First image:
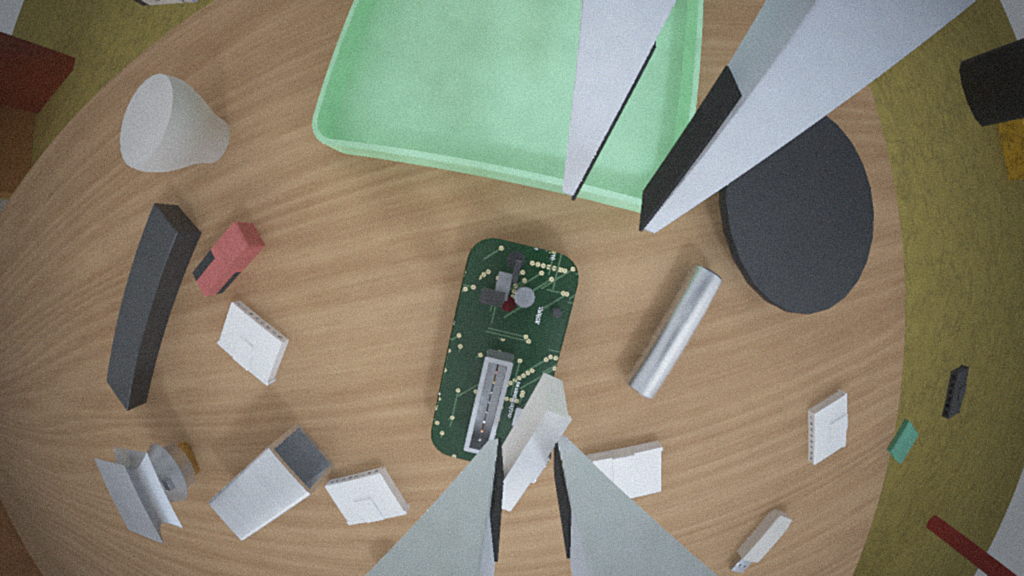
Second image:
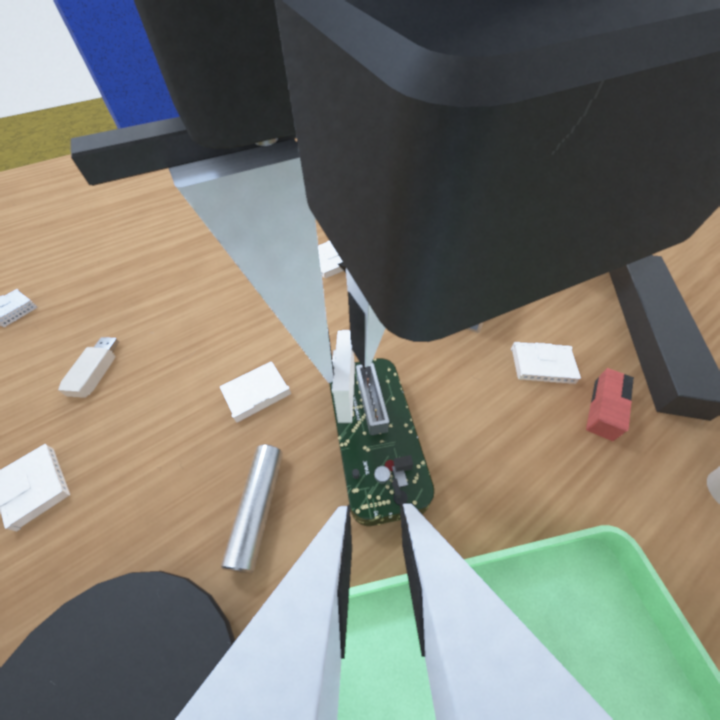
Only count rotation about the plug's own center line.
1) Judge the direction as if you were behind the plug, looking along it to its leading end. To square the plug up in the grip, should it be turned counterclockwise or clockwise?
Counterclockwise

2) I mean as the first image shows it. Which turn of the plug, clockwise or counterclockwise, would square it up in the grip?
Counterclockwise

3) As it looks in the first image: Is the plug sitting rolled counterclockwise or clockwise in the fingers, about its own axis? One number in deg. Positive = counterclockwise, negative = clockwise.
-28
